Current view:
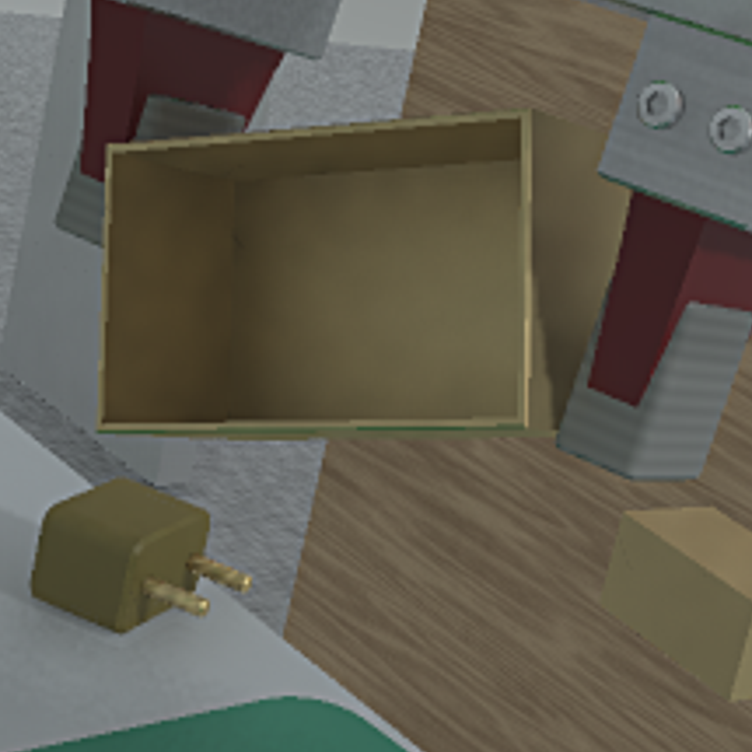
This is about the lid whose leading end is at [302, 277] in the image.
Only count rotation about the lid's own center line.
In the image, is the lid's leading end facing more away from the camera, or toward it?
Toward
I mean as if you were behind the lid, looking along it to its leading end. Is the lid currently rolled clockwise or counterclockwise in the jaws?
Clockwise
